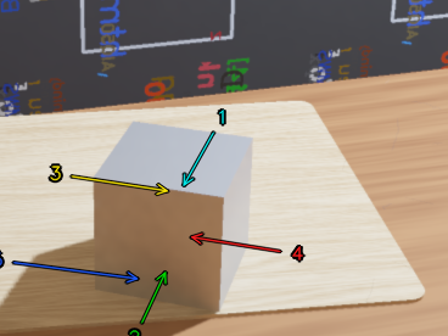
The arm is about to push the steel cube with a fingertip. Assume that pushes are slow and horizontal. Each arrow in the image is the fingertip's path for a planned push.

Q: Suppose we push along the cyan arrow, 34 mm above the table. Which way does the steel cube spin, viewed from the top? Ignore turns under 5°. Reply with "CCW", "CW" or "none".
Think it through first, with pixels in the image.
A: The push goes from (213, 132) to (184, 184).
In the image, it goes mostly down.
The center of mass is at (174, 213). Projected to the push's height, it's at (174, 202).
The push's line passes through the center of mass.
Pushing down, through the center of mass, slides it with almost no turn.
Answer: none
